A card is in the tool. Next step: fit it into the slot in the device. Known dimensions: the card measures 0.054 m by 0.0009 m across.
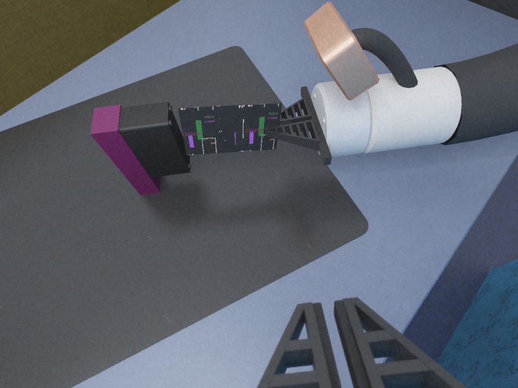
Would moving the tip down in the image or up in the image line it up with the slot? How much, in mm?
Down, 7.0 mm
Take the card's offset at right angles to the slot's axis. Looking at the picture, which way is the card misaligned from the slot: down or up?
Up
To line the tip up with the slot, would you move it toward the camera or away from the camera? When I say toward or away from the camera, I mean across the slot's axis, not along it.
Away
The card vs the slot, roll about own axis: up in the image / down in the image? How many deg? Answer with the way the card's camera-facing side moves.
Up, 8.9 degrees
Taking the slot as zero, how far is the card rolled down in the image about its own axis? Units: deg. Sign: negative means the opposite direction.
-8.9
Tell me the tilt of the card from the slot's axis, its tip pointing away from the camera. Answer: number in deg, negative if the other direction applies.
-5.2
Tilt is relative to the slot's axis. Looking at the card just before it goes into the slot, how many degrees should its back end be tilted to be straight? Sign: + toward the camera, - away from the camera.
+5.2°
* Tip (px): (182, 133)
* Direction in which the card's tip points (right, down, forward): [-0.99, 0.08, -0.13]
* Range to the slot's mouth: 31.9 cm
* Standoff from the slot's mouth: 8.8 mm
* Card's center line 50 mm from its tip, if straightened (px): (239, 125)
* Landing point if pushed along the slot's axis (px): (172, 134)
